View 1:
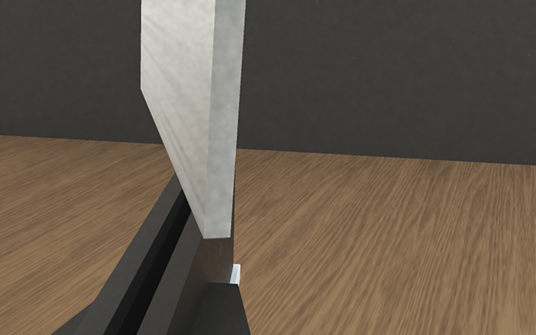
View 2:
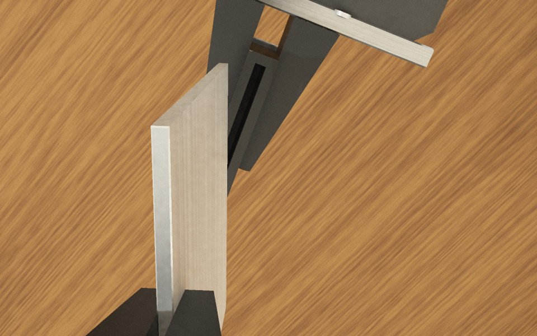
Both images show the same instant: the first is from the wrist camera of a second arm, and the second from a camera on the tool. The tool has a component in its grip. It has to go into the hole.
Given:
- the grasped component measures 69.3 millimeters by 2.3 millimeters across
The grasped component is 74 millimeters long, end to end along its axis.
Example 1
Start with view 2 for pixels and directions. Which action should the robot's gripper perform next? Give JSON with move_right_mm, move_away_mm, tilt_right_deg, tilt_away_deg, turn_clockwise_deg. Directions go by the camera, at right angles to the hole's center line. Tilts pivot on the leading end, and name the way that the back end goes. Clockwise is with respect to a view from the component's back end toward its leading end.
{"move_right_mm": -2.0, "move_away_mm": 0.3, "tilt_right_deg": 2, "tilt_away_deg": 0, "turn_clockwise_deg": 19}
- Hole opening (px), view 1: (182, 206)
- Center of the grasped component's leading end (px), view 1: (167, 134)
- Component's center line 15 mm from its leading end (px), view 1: (170, 27)
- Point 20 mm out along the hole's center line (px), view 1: (181, 74)
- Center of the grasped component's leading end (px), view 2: (222, 192)
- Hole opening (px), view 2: (218, 179)
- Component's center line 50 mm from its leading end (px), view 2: (193, 283)
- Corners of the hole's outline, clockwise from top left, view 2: (255, 62), (266, 67), (185, 282), (175, 279)
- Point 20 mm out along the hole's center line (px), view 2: (212, 203)
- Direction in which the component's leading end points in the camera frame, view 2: [0.03, -0.29, 0.96]
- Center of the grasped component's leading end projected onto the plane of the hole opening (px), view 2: (225, 179)
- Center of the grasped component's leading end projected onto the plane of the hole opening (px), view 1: (169, 207)
